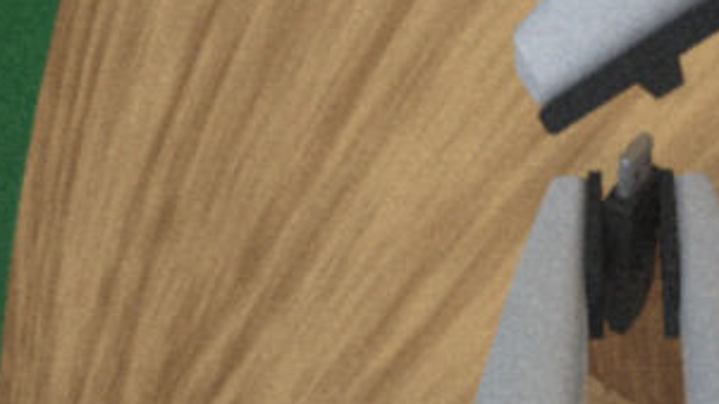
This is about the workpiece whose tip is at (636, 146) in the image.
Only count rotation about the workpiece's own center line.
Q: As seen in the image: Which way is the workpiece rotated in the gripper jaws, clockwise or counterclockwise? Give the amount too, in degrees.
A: 28.1° clockwise
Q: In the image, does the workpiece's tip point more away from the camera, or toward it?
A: Toward
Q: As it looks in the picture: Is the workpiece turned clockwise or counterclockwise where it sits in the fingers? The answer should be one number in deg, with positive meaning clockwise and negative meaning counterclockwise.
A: 28.1
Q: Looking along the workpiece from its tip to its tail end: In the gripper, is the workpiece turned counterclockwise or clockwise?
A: Clockwise
